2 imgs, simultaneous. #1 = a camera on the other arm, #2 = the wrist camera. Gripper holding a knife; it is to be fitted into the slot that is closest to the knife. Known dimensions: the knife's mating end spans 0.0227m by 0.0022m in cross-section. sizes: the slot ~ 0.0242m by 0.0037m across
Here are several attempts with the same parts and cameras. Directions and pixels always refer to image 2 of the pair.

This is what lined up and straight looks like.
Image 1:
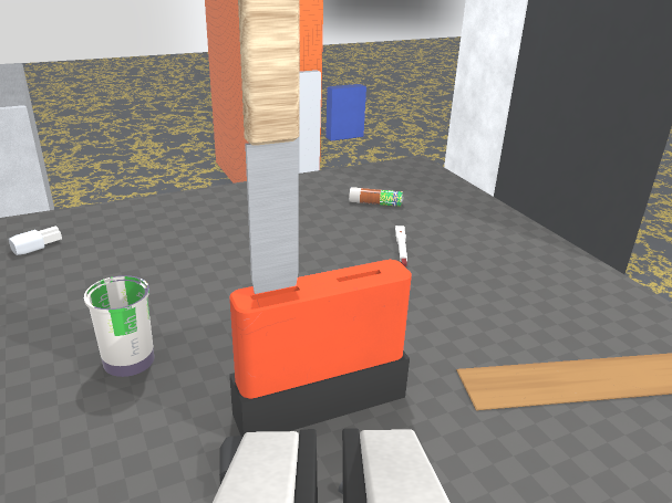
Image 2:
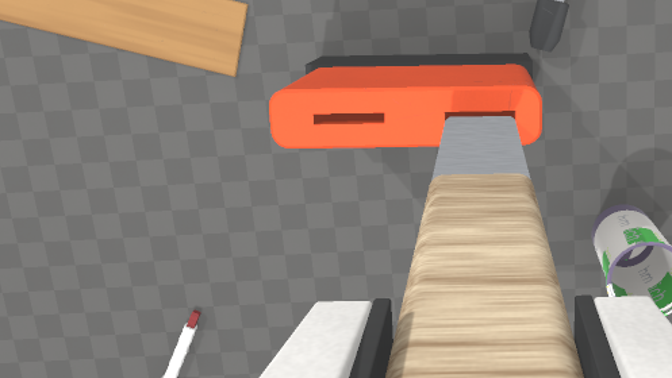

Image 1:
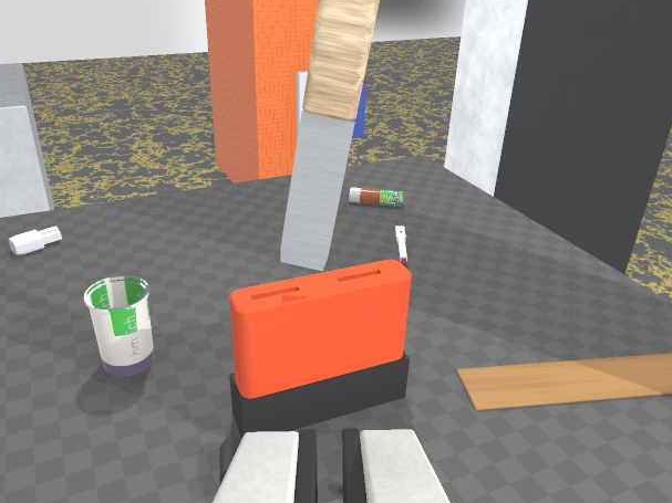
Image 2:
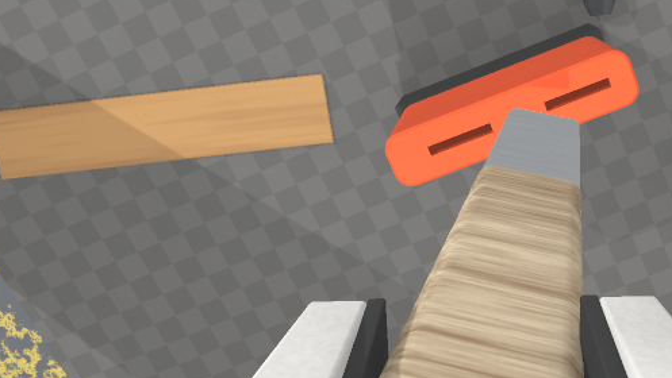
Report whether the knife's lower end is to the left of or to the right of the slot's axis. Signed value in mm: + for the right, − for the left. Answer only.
-12.6

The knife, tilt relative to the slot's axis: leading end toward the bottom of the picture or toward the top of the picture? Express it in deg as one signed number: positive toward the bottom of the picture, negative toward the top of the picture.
-1
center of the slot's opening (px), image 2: (577, 94)

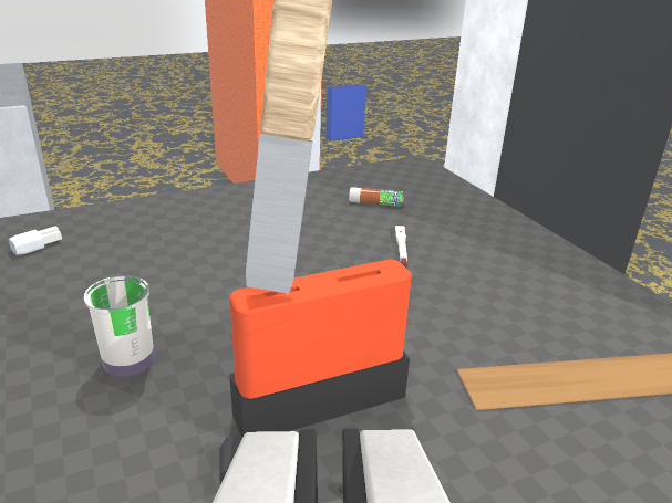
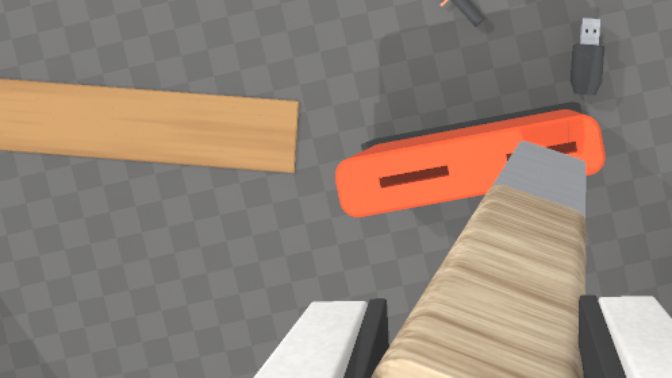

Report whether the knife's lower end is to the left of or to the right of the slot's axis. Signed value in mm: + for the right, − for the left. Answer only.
3.6

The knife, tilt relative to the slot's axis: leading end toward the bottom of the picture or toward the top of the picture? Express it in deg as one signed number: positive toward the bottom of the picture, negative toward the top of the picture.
-5
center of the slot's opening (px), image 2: (541, 153)

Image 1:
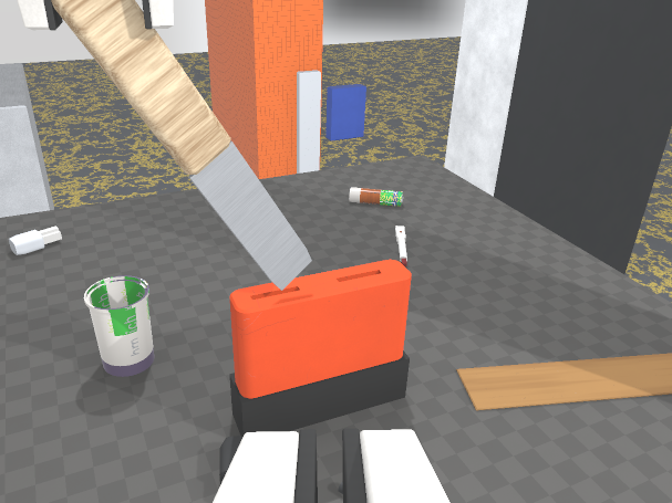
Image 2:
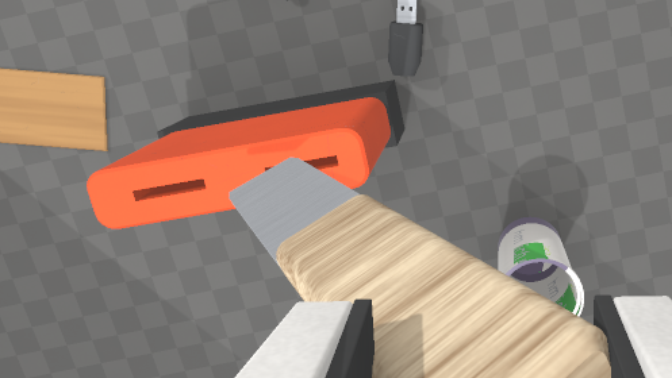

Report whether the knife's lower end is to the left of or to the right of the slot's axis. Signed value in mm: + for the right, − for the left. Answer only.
-10.3

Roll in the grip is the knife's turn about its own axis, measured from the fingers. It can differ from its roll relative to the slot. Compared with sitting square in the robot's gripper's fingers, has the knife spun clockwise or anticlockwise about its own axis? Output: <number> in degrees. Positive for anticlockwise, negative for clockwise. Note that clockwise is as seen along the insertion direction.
26

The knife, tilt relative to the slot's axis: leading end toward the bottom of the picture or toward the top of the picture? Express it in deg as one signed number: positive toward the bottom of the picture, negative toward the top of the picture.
6
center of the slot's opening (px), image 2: (301, 166)

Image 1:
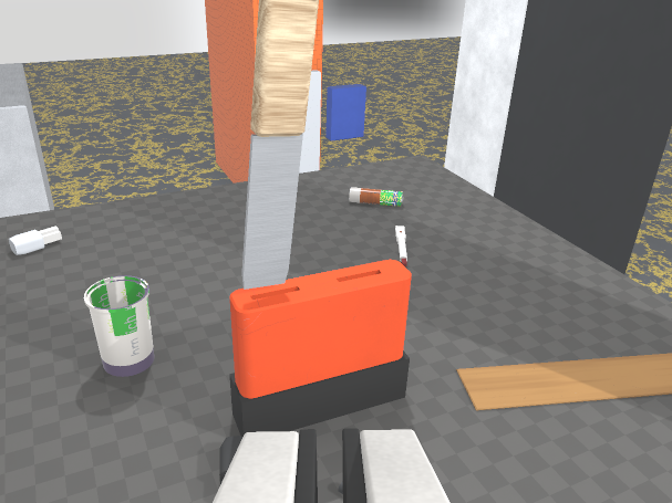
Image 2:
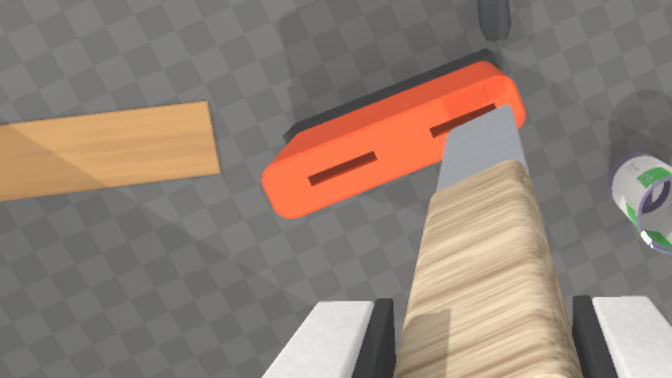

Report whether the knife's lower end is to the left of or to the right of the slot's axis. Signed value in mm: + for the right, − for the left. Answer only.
5.1

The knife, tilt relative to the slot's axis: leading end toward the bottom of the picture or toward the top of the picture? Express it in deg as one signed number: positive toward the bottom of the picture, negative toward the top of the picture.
-2
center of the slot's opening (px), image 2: (463, 120)
